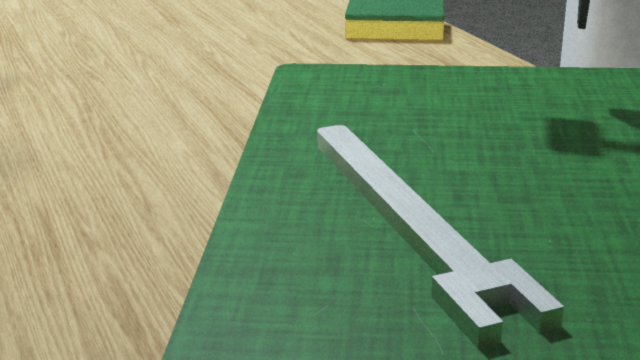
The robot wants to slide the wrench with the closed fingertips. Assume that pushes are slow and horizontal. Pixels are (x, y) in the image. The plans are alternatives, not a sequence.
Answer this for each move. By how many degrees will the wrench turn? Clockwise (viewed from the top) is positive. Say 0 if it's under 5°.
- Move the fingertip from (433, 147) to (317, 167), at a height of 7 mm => -17
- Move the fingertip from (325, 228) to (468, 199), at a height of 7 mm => 27
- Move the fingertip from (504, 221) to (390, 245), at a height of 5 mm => 17
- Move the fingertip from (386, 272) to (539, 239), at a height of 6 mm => -29
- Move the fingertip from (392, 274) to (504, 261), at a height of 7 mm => -16
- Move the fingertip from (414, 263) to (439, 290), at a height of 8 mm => 0
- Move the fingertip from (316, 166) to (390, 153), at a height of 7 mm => 15
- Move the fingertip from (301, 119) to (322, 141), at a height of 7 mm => 0
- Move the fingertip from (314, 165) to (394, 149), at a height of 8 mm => 16
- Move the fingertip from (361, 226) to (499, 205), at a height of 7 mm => 31
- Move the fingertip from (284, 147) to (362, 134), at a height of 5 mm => 11
